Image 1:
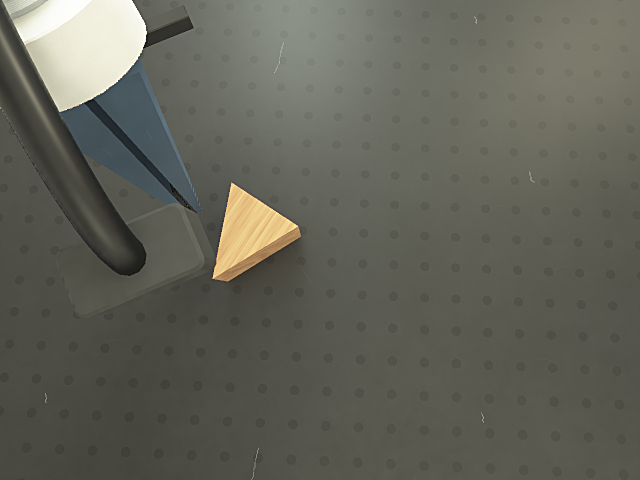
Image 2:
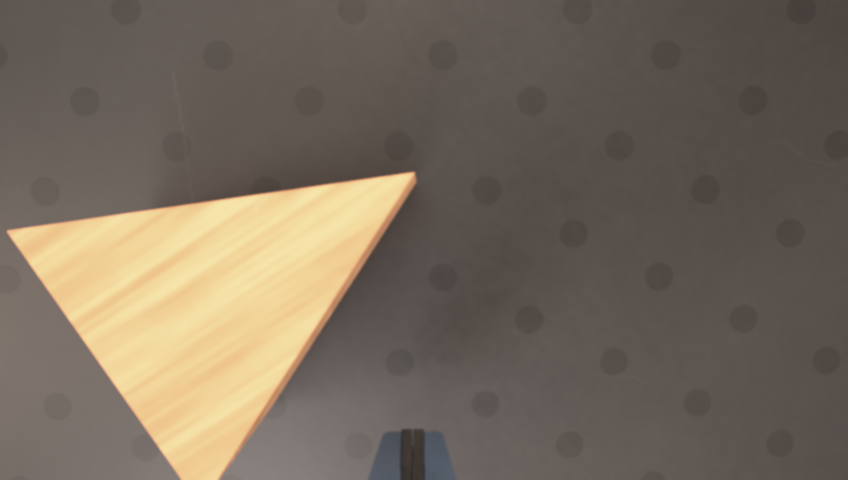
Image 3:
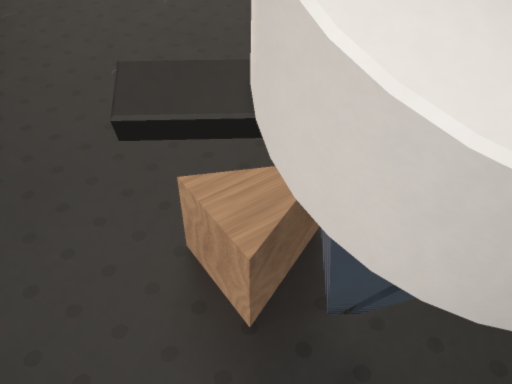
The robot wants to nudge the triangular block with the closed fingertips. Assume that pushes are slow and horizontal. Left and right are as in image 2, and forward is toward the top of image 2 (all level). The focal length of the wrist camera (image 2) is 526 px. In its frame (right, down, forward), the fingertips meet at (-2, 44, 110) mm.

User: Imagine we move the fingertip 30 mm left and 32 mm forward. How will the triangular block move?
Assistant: It slides along with almost no turn.

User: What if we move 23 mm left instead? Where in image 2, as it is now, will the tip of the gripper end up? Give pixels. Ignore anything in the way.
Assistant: (304, 448)

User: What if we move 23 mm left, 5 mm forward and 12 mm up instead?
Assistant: (286, 452)
